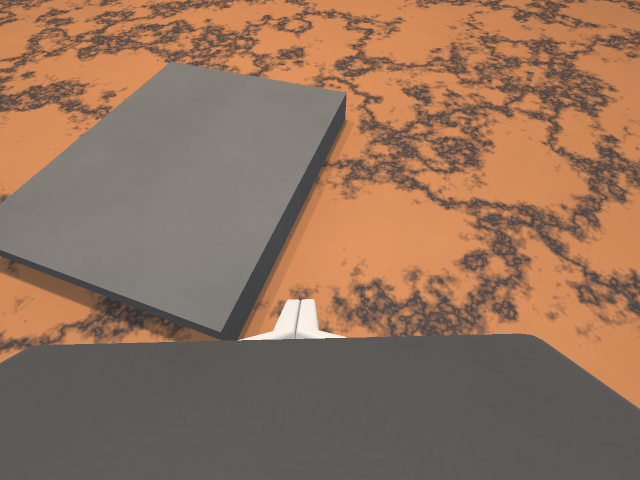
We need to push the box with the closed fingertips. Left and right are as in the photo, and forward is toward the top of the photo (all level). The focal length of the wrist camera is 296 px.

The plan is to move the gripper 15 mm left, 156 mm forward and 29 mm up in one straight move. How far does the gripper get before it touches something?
About 52 mm

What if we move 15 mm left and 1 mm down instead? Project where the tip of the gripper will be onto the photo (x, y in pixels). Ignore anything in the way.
(266, 318)

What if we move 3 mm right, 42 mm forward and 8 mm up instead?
(309, 227)

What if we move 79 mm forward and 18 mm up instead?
(303, 159)

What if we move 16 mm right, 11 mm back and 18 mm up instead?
(341, 330)
